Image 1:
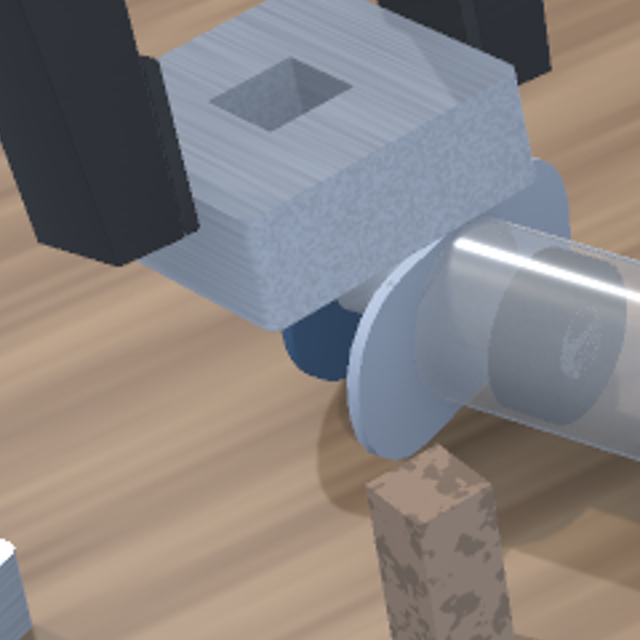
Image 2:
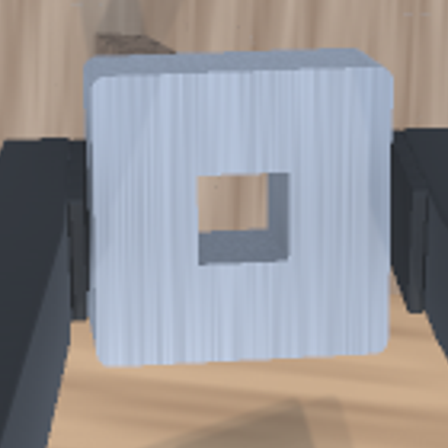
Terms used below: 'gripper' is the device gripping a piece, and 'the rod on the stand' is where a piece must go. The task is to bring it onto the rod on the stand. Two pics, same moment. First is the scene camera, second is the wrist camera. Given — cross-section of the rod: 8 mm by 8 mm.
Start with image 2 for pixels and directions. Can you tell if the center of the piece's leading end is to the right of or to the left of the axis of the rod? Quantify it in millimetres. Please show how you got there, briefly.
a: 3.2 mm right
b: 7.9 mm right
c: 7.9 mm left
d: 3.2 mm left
Leading end at [225, 189], rod at [161, 94]
Gap along the axis ≈ 28.8 mm
Pushed straight on, it lands at [187, 151]
Its miss has a component of 26.2 px right
Scale that way ≈ 8.22 px/mm
Offset = 26.2 / 8.22 = 3.2 mm
Answer: a

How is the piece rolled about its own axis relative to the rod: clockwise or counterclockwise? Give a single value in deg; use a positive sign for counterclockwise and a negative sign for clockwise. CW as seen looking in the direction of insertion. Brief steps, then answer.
Across its leading end, its midline runs from [85, 194] to [362, 183]
Matched to the rod, that would run from [85, 187] to [362, 191]
So it's rolled about 3° counterclockwise
Answer: 3

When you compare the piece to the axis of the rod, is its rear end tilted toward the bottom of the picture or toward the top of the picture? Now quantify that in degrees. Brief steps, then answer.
Leading end at [225, 189]
10 mm back along its center line: [241, 216]
If it were straight, that would be at [242, 205]
The difference has a component of 10.6 px toward the bottom of the picture
At about 10.28 px/mm, that's 10.6 / 10.28 = 1.0 mm
Its rear end leans asin(1.0 / 10) = 6° that way, so its leading end points toward the top of the picture
Answer: Down, 6°

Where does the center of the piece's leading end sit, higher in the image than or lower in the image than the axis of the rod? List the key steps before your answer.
Leading end at [225, 189], rod at [161, 94]
Gap along the axis ≈ 28.8 mm
Pushed straight on, it lands at [187, 151]
Its miss has a component of 57.2 px toward the bottom of the picture
Scale that way ≈ 8.22 px/mm
Offset = 57.2 / 8.22 = 7.0 mm
Answer: Lower
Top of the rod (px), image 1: [428, 484]
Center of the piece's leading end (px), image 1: [306, 204]
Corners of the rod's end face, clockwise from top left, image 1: [365, 484], [438, 443], [492, 484], [418, 526]
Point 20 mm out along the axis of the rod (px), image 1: [400, 304]
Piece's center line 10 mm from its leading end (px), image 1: [282, 103]
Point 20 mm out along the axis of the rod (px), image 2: [183, 112]
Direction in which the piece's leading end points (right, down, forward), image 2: [-0.09, -0.20, 0.98]
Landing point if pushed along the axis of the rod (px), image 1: [351, 466]
